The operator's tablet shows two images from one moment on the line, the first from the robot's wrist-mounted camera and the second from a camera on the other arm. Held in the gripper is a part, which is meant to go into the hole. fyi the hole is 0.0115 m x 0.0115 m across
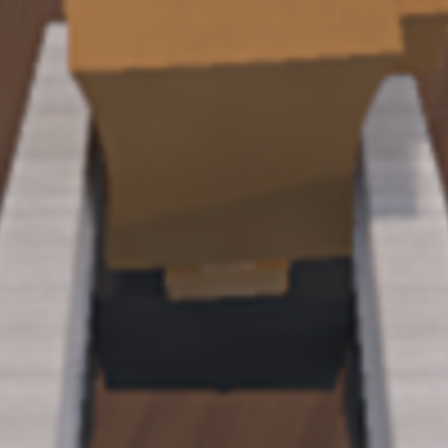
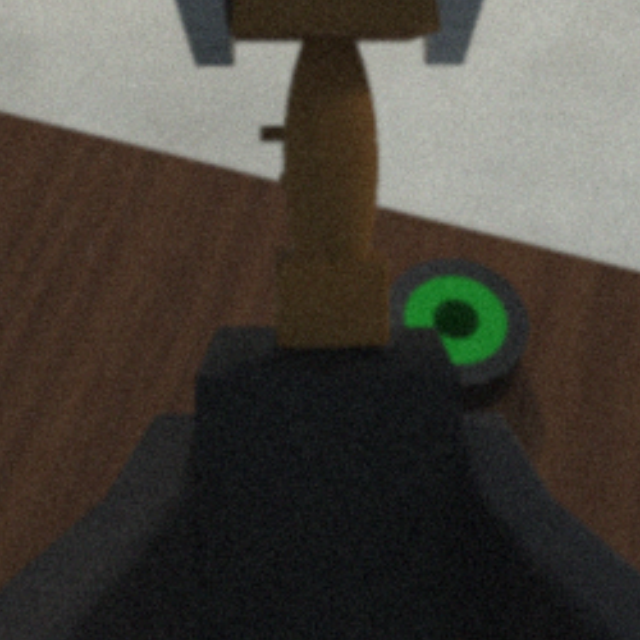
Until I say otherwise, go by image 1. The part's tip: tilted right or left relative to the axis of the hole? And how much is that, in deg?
0°
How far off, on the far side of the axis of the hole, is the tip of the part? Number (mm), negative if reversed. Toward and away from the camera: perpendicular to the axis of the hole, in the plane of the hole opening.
-8
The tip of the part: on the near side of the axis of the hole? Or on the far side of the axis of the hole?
near side
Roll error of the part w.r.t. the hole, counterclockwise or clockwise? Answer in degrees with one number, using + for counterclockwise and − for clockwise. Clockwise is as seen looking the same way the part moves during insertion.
4
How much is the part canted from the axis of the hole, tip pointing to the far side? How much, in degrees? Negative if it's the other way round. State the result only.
0
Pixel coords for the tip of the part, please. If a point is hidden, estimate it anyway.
(223, 243)
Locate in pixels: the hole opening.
(219, 171)
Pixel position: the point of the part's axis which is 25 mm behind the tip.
(223, 150)
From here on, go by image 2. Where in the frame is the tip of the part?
(330, 336)
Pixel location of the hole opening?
(326, 347)
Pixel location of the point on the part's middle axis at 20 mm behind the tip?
(329, 136)
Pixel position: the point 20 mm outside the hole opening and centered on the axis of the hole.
(325, 159)
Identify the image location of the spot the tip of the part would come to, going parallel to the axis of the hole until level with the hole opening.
(330, 363)
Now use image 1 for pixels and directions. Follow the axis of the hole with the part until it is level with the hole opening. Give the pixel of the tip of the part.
(223, 251)
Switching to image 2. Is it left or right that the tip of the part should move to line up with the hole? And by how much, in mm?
0 mm
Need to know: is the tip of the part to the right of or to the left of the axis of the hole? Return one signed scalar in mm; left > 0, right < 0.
0
